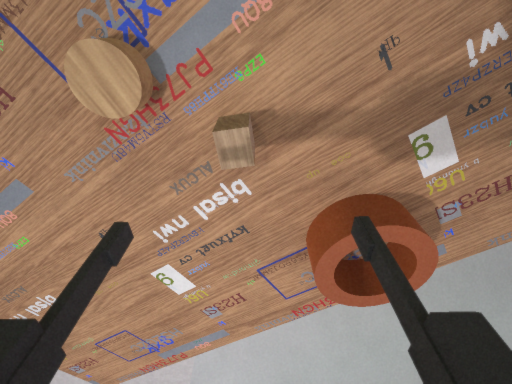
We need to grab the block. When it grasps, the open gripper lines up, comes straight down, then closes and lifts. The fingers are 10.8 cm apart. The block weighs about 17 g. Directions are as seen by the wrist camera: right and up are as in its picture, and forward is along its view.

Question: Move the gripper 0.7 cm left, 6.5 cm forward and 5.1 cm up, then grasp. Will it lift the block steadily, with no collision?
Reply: Yes

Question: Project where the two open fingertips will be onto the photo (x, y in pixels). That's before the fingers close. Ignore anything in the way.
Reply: [166, 148] and [309, 144]

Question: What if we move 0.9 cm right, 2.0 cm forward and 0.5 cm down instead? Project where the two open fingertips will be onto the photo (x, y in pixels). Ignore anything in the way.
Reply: [164, 232] and [354, 227]
